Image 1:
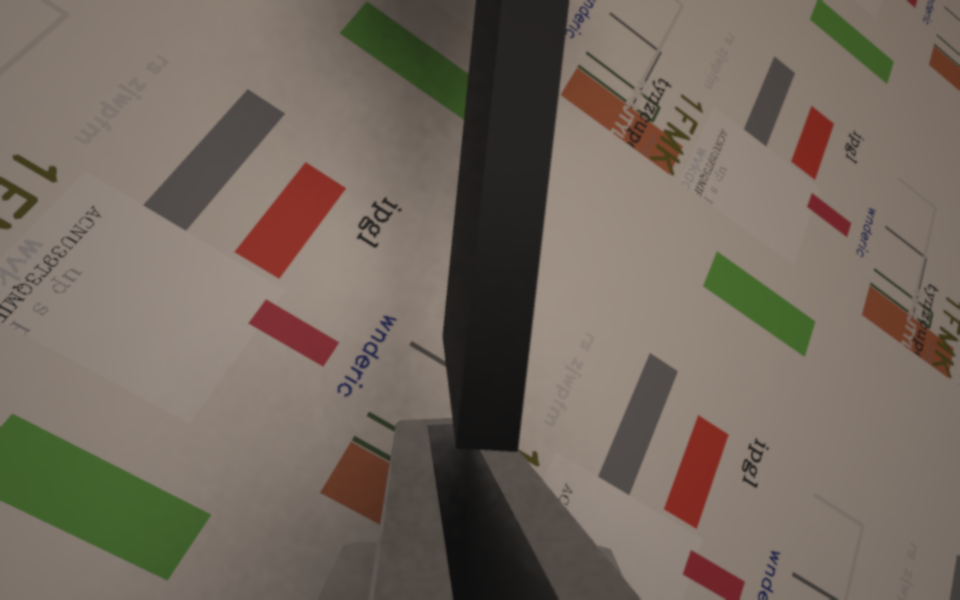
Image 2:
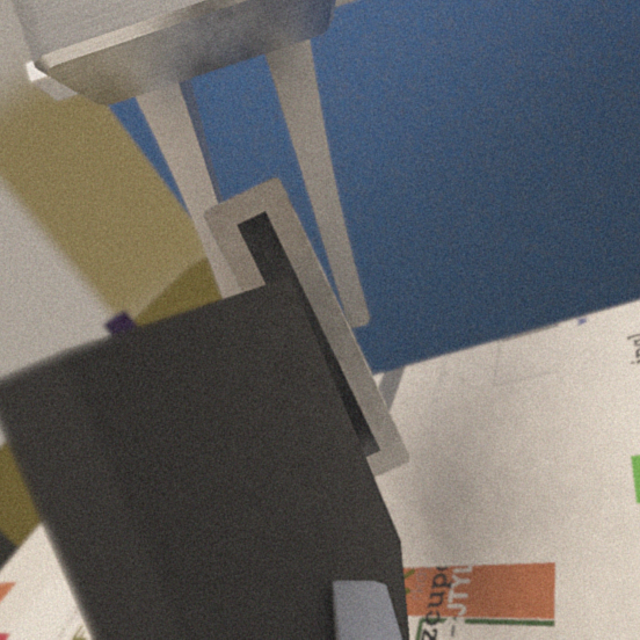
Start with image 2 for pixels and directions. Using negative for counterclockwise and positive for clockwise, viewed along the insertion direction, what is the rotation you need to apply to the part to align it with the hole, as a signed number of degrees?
-2°

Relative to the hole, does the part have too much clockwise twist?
Yes.

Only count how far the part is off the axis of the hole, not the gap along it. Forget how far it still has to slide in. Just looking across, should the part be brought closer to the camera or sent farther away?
closer

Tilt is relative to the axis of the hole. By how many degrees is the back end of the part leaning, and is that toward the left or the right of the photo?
8°, toward the left.

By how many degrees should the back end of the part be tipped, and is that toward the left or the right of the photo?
8°, toward the right.

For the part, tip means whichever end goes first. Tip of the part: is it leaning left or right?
Right.

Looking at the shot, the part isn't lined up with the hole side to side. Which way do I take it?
Left

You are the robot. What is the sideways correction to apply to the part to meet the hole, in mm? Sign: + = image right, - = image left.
-2 mm

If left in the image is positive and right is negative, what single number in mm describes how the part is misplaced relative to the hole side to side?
-2 mm

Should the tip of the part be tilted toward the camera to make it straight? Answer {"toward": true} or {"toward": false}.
{"toward": true}

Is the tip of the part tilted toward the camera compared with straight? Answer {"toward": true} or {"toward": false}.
{"toward": false}

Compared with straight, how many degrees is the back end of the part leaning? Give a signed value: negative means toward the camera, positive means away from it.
-6°
